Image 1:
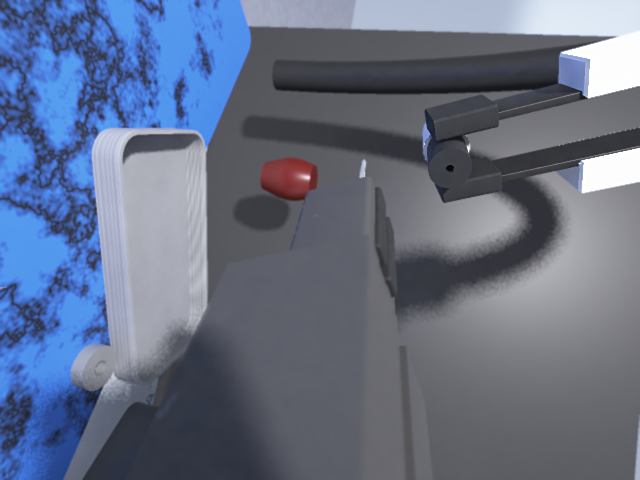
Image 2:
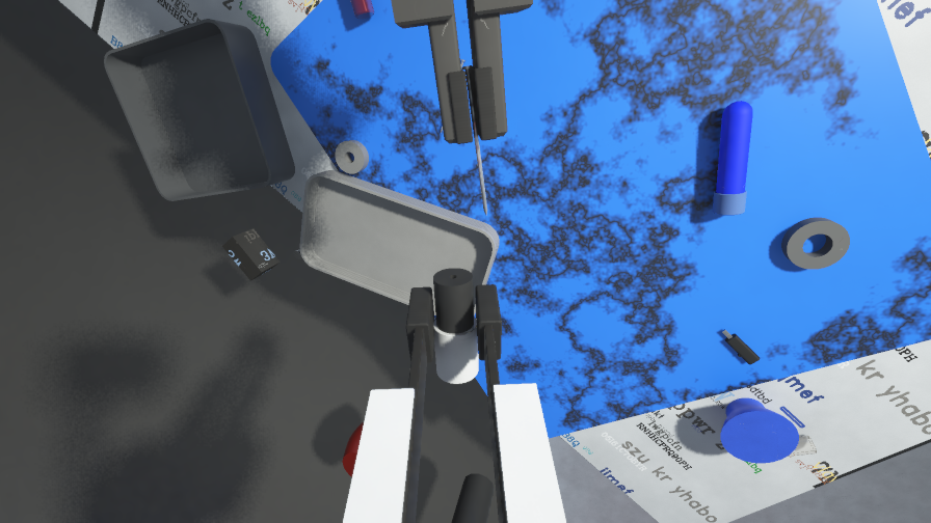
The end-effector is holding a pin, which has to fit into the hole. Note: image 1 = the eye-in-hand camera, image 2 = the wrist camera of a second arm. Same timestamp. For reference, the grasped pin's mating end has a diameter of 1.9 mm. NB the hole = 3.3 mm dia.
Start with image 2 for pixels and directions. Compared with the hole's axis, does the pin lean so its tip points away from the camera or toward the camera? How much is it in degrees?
away, 1°
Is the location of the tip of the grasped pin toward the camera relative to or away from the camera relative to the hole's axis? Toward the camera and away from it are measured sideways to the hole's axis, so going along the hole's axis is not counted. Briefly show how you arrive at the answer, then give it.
Image 2: tip at [486, 215], hole at [452, 276]
Image 1: tip at [364, 159], hole at [449, 168]
Let g be the gap along the axis, d the offset away from image 2's camera, and s the offset to the right in image 2
s ≈ 15.3 mm
In image 2 it looks 27.1 mm out along the axis: 0.89 g + 0.45 d - 0.02 s = 27.1
In image 1 it looks -27.8 mm across the axis (right is positive): -1.0 d + 0.08 s = -27.8
Solving: g = 16.1 mm, d = 29.0 mm
=> away
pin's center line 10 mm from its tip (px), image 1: [362, 173]
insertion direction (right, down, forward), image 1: [0.21, -0.53, 0.82]
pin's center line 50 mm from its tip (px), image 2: [471, 99]
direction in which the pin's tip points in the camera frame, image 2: [0.14, 0.89, 0.43]
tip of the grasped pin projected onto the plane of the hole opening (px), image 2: [486, 247]
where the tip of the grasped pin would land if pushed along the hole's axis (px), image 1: [368, 144]
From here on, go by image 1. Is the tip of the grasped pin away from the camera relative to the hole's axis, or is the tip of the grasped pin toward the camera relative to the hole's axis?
toward
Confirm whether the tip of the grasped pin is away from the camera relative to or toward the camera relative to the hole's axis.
toward
